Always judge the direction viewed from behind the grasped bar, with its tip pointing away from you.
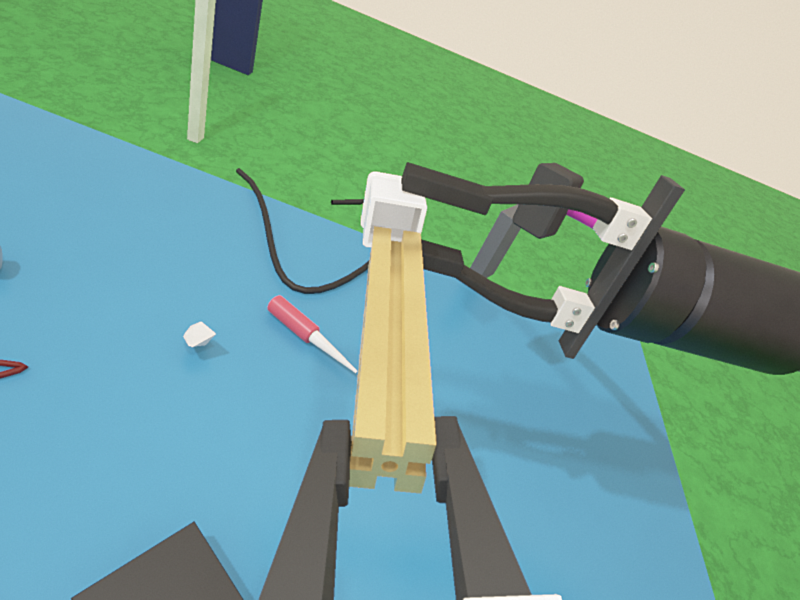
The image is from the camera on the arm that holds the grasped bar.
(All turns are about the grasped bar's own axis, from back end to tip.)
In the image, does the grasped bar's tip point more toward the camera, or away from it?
Away
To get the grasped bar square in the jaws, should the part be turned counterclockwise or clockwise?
Counterclockwise
